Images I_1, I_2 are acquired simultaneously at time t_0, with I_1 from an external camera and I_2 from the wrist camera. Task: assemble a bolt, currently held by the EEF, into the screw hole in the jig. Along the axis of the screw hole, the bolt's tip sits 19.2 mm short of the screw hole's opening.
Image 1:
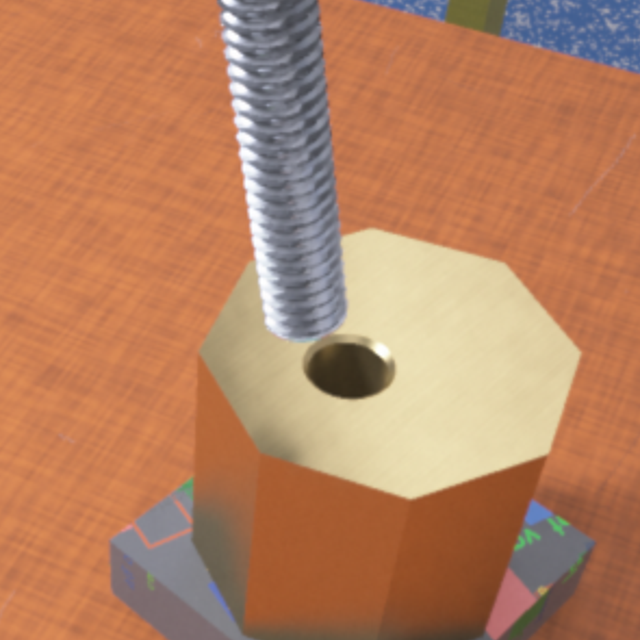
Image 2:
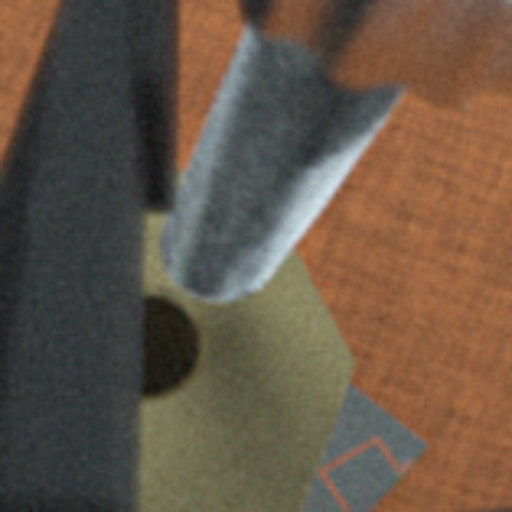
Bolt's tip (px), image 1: (306, 318)
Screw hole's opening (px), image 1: (349, 366)
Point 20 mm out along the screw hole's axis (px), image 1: (361, 290)
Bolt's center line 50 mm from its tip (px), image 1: (276, 69)
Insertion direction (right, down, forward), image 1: [0.00, 0.59, 0.81]
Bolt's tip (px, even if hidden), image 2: (215, 250)
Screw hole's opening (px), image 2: (143, 341)
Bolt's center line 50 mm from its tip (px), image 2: (302, 96)
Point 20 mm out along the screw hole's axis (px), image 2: (133, 296)
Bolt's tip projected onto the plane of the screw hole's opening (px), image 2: (217, 298)
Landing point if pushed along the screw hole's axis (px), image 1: (297, 390)
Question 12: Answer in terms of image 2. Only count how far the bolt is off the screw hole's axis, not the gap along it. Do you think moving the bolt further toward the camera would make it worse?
No
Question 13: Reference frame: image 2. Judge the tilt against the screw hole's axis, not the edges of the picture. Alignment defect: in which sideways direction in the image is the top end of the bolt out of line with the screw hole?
Right
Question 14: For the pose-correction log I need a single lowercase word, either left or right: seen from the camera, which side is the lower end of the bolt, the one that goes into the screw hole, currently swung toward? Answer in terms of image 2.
left
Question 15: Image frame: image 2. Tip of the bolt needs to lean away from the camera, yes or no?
No
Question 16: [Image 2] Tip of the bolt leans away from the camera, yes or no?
Yes
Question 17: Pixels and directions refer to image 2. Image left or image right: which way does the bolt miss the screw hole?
Image right
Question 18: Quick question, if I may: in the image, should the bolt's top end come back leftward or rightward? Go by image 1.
It should come back 11° rightward.
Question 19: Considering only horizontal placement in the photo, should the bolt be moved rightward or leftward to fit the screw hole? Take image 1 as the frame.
It should be moved rightward.
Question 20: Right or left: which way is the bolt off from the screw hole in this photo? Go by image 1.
It's off to the left.
